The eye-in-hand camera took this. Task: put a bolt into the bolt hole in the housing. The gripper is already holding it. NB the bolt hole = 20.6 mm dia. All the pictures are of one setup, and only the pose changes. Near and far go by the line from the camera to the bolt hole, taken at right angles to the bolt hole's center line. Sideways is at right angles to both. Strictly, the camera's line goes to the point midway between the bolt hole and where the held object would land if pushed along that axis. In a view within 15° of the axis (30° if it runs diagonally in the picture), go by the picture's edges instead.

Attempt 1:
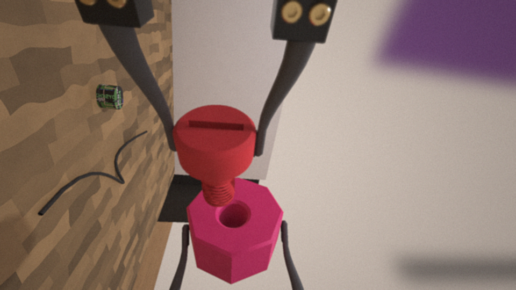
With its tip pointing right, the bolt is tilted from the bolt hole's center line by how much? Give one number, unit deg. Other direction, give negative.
+1
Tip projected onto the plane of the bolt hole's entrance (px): [219, 213]
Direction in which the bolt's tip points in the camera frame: [-0.08, 0.72, 0.69]

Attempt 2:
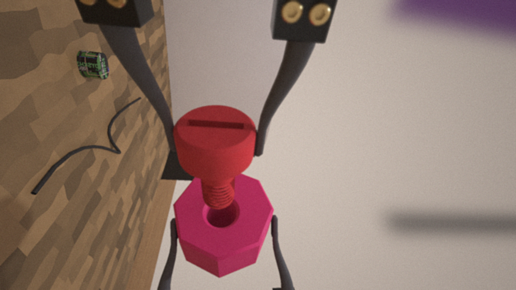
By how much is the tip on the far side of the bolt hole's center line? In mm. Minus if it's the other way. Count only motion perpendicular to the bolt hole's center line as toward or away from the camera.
+3.5
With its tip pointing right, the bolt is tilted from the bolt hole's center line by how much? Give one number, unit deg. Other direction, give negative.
0
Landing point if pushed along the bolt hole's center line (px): [219, 206]
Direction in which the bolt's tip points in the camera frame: [-0.08, 0.75, 0.66]

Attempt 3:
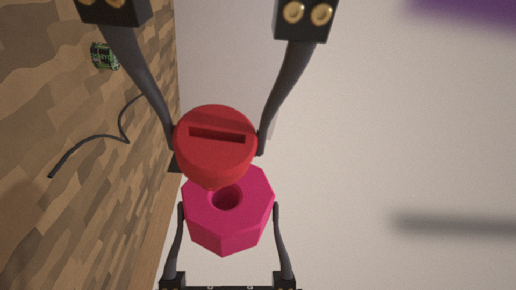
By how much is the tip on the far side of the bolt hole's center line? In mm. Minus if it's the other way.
+6.1
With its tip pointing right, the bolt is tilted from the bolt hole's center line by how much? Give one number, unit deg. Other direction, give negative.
-5
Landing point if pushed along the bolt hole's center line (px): [213, 189]
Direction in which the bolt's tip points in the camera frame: [-0.20, 0.47, 0.86]

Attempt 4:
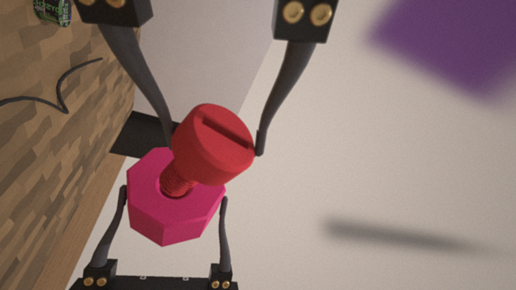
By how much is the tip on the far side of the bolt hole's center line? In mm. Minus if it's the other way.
-7.1
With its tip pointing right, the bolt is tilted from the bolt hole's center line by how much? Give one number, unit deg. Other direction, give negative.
-21
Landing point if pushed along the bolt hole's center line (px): [172, 193]
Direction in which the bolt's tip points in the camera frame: [-0.65, 0.50, 0.58]

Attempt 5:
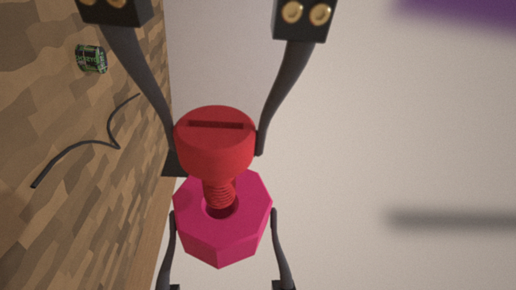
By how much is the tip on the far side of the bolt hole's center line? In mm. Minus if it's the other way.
+0.2
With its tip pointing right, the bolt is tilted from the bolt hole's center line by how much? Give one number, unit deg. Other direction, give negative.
+1
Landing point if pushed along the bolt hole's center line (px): [220, 202]
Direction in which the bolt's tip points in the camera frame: [-0.06, 0.74, 0.67]

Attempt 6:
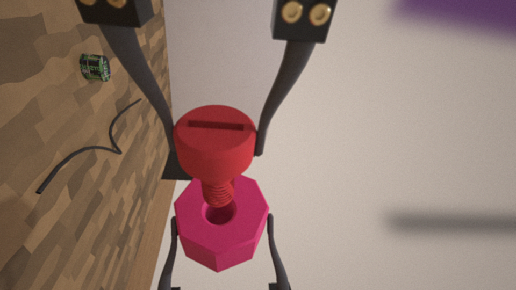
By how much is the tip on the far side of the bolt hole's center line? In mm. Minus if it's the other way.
+0.1
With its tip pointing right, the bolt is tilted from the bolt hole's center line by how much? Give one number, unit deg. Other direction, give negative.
0
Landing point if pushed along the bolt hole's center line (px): [219, 209]
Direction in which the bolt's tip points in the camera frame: [-0.08, 0.72, 0.69]

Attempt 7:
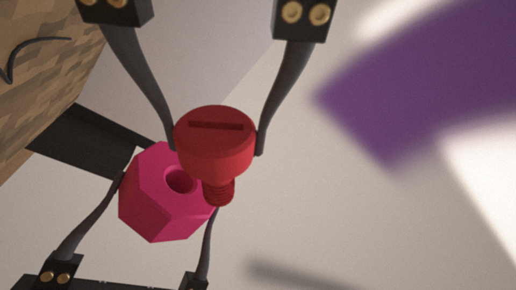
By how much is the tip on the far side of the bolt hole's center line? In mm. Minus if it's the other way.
-5.0
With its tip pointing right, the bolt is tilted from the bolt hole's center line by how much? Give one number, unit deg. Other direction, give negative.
+27
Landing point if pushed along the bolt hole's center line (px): [205, 207]
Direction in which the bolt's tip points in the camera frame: [-0.08, 0.72, 0.69]

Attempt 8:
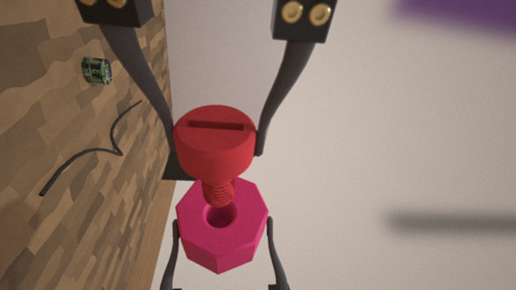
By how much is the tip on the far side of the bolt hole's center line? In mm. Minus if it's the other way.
0.0
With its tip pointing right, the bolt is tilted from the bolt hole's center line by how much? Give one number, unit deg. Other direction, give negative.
0
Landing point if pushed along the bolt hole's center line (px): [220, 212]
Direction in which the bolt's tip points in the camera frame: [-0.08, 0.72, 0.69]
